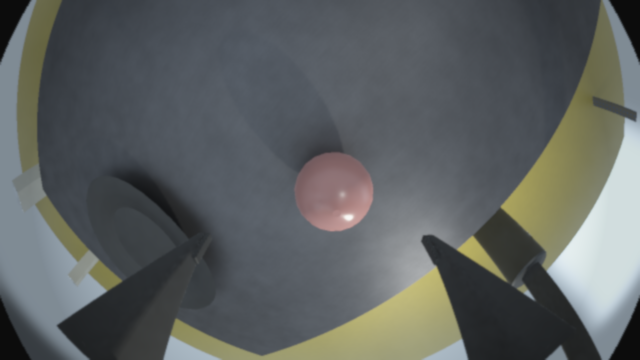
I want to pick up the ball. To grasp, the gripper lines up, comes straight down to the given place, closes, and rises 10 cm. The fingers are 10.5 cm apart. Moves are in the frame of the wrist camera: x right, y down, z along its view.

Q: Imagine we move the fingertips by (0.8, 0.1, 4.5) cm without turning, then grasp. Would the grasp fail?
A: Yes

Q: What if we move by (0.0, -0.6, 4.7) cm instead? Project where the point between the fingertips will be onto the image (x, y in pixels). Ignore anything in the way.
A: (317, 212)

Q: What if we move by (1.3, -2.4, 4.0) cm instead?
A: (337, 187)

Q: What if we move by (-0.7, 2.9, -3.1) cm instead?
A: (296, 335)

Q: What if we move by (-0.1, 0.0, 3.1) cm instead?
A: (316, 227)
